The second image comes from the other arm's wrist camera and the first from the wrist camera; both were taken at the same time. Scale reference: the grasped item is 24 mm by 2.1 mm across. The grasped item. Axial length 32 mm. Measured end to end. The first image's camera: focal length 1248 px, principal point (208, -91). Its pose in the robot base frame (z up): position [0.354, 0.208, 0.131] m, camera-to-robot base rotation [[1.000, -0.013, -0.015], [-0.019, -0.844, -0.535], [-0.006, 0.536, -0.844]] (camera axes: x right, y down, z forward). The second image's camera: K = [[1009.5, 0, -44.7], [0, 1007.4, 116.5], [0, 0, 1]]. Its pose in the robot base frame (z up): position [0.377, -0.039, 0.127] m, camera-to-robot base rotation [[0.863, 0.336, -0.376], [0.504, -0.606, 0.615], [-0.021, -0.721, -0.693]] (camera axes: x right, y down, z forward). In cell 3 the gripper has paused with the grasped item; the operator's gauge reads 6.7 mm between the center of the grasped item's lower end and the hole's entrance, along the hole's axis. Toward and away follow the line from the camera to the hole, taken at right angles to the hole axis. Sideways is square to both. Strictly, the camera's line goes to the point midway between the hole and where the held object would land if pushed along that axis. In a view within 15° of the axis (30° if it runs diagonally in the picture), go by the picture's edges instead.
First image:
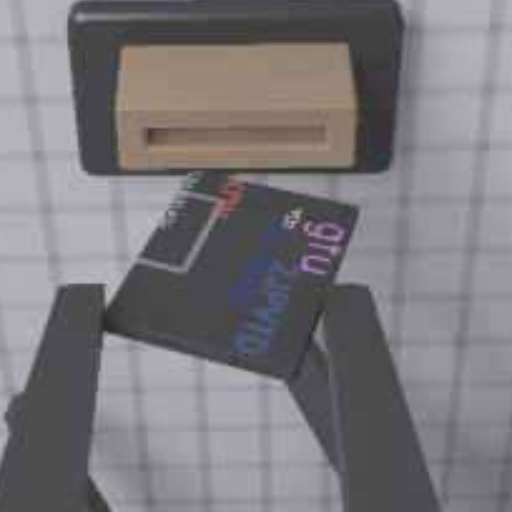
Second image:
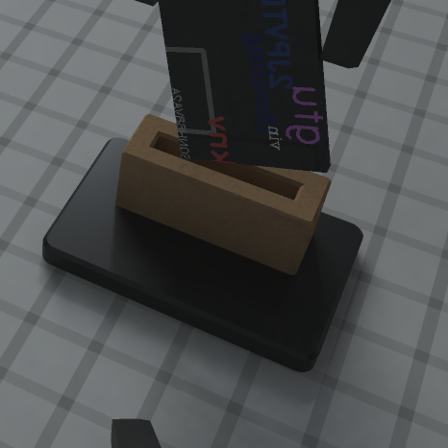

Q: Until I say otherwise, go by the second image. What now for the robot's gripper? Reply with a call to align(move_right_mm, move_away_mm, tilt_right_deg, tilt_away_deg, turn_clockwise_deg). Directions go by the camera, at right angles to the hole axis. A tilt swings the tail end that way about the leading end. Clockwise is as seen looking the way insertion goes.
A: align(-4.3, 4.6, 17, -12, -1)
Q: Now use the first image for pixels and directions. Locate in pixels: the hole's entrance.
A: (236, 139)
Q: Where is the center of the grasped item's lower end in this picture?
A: (273, 192)
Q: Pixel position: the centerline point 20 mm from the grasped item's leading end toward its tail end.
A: (227, 285)
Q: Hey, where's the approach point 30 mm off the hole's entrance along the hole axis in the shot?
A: (240, 310)
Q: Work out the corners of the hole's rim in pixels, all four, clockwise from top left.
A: (147, 131), (326, 129), (325, 147), (148, 148)
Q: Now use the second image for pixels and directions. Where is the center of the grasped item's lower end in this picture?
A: (253, 162)
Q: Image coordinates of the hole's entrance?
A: (225, 164)
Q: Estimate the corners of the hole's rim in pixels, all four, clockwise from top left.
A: (160, 133), (300, 185), (294, 197), (153, 145)
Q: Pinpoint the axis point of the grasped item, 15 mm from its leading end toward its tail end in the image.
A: (244, 81)
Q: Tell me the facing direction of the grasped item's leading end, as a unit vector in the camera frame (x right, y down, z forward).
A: [0.22, 0.87, 0.43]
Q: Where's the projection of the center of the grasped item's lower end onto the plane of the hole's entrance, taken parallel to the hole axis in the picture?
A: (246, 189)
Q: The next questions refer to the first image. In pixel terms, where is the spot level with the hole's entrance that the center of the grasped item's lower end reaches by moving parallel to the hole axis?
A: (272, 158)
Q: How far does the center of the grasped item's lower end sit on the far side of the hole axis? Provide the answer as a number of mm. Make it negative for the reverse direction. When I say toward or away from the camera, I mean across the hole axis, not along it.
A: 4.0
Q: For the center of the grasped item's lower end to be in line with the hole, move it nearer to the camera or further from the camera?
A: Nearer
